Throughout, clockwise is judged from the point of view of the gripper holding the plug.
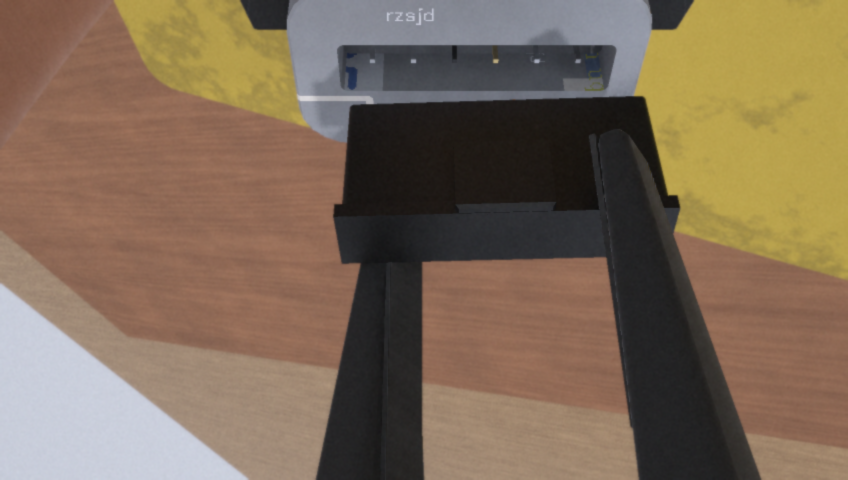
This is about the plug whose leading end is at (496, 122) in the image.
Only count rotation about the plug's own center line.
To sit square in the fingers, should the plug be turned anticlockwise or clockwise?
Anticlockwise
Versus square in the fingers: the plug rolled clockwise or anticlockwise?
Clockwise
